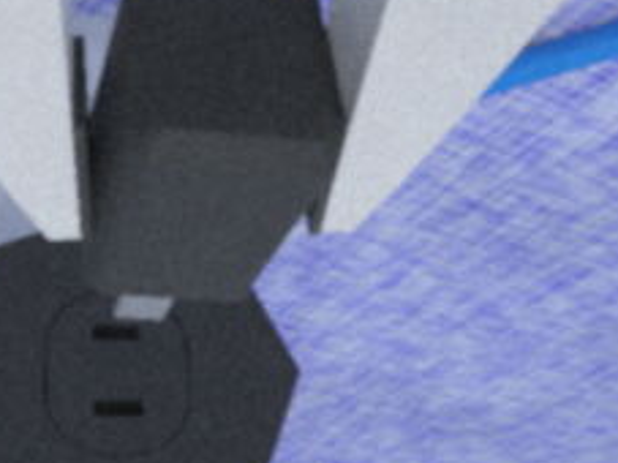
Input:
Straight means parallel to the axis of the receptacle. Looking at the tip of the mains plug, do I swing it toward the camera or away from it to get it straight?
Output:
Toward
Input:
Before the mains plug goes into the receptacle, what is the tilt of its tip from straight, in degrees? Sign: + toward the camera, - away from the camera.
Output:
-5°
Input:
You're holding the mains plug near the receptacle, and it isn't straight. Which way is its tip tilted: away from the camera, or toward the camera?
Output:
away
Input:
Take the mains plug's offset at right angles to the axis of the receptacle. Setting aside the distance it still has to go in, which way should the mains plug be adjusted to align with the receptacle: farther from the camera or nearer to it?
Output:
Nearer
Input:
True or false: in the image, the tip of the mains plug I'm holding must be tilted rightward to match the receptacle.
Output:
True
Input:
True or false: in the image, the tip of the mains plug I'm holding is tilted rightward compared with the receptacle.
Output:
False
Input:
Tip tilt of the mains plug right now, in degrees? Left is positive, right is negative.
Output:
+7°
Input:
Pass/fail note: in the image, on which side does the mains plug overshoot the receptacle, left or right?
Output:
Right
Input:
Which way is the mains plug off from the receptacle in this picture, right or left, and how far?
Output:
Right, 0.7 mm
